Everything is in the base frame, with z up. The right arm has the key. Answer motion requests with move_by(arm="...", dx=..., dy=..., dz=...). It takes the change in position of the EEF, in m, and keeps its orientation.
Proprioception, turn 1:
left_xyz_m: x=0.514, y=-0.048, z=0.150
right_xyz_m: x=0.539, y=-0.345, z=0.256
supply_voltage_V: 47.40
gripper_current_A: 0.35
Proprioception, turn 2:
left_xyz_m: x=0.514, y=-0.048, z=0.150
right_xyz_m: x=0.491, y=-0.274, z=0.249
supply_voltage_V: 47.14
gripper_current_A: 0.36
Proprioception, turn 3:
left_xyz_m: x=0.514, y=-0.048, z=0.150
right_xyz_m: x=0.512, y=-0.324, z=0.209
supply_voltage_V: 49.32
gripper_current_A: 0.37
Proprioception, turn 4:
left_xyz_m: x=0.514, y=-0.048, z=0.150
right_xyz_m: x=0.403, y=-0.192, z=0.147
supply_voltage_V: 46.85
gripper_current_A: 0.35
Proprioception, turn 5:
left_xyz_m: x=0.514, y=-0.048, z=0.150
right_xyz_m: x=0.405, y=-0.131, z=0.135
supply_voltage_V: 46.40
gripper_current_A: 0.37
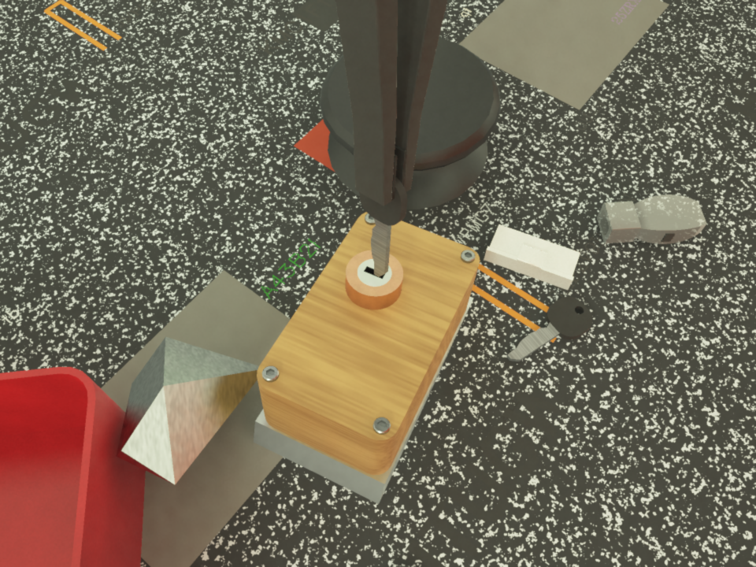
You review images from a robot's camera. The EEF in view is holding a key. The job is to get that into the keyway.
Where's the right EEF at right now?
x=0.405, y=-0.131, z=0.135

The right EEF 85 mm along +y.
move_by(arm="right", dx=0.000, dy=0.085, dz=0.000)
